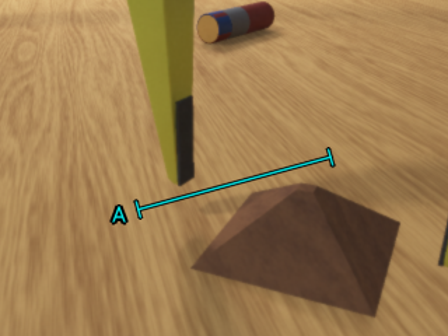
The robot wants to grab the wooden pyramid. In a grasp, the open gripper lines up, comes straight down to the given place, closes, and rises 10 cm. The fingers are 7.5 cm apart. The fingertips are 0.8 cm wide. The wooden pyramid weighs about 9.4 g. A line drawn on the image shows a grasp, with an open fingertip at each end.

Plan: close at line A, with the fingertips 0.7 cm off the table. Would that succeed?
No.
